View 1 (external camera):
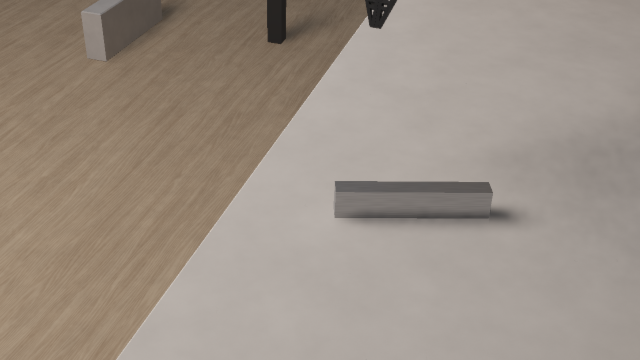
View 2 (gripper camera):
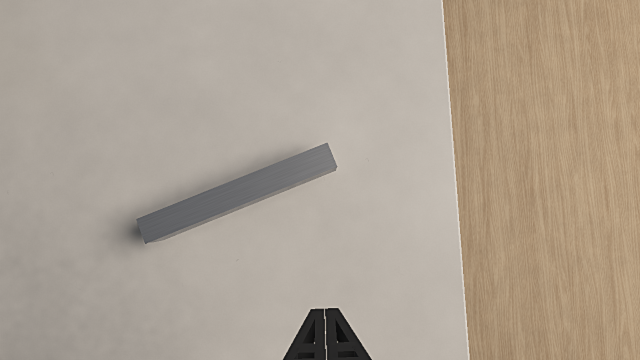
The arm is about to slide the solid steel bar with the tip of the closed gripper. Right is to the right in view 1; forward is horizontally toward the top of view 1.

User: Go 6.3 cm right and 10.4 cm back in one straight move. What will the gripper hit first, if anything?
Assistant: Nothing
